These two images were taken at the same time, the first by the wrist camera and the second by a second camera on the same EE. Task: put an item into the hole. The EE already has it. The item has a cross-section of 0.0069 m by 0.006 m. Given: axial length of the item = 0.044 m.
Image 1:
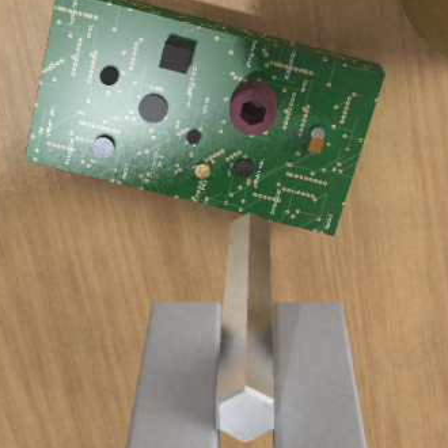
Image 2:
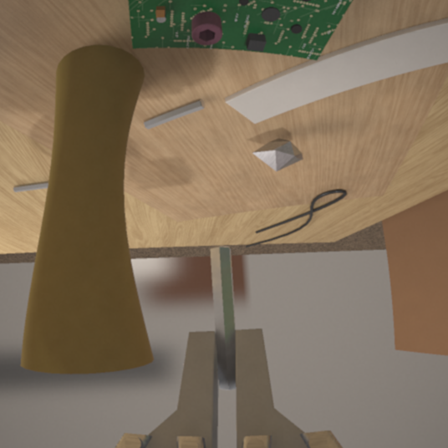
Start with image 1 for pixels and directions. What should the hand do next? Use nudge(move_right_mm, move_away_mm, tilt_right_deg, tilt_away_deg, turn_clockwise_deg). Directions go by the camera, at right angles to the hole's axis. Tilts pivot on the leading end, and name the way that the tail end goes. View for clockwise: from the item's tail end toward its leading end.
nudge(0.0, 6.7, 0, 0, 15)
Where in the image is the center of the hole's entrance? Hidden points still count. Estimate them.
[253, 112]
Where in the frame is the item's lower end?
[249, 231]
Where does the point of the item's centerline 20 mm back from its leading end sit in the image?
[248, 297]
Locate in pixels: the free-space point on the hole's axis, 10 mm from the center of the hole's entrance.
[252, 124]
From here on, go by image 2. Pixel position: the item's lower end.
[220, 247]
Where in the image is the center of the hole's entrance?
[207, 35]
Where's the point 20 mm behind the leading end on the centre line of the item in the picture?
[224, 311]
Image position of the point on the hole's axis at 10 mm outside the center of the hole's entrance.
[207, 51]
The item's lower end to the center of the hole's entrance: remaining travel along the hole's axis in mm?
87 mm
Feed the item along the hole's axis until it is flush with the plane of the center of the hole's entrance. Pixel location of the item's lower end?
[208, 46]
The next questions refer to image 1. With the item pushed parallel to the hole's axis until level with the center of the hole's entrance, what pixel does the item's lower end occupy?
[253, 87]
